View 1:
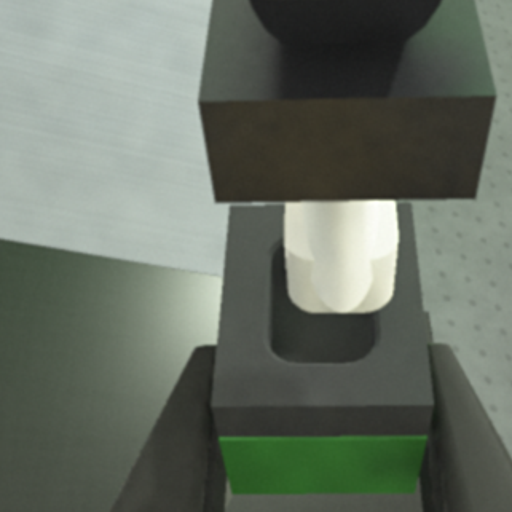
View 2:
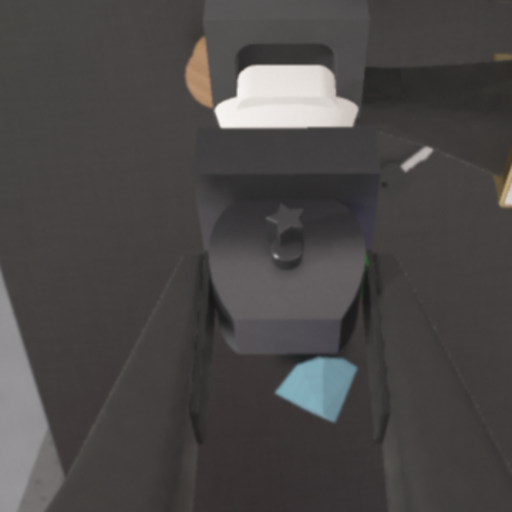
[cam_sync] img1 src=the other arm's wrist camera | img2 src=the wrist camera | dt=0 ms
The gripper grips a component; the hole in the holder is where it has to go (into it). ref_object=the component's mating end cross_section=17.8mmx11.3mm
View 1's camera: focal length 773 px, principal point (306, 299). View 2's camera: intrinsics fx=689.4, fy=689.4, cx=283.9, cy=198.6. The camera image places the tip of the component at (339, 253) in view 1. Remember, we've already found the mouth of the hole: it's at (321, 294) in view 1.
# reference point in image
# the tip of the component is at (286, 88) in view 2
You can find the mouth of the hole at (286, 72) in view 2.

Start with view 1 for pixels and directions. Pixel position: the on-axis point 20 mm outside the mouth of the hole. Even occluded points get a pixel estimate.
(320, 172)
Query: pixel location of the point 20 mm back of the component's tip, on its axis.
(340, 111)
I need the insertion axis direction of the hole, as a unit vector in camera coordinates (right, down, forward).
[0.02, 0.61, 0.79]
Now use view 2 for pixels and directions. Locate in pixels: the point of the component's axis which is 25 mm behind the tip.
(286, 186)
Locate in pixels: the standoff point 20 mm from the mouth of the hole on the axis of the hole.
(286, 141)
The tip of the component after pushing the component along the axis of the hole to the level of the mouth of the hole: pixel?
(286, 63)
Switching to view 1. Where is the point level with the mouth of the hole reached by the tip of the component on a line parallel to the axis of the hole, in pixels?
(338, 294)
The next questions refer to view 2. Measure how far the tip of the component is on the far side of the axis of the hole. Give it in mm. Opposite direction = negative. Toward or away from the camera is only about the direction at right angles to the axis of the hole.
-2.1
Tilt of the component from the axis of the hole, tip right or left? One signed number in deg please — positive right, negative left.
0
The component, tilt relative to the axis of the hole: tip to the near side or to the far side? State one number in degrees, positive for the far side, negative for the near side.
0
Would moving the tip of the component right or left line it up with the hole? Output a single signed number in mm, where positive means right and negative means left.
0.0
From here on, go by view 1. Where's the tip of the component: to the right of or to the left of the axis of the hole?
Right
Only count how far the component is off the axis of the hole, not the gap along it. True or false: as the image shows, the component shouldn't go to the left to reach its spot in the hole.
False
